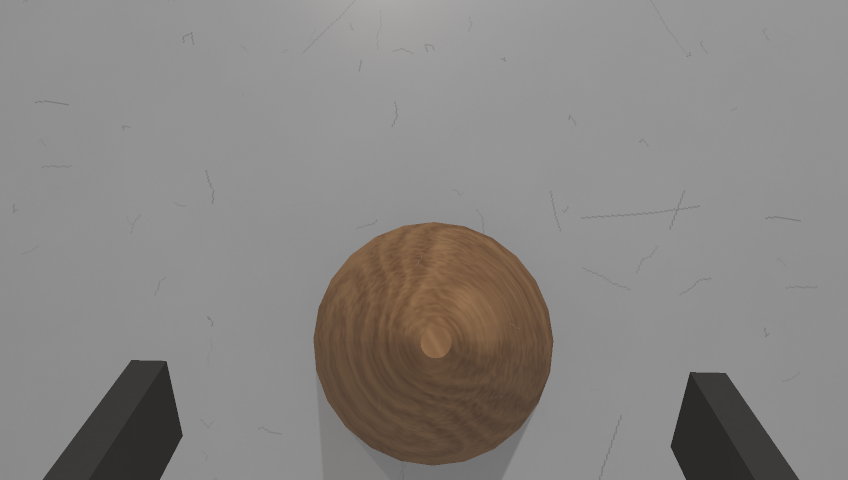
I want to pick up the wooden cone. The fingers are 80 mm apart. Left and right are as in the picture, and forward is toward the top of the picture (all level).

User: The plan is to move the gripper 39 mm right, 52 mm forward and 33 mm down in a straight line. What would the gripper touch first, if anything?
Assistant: Nothing
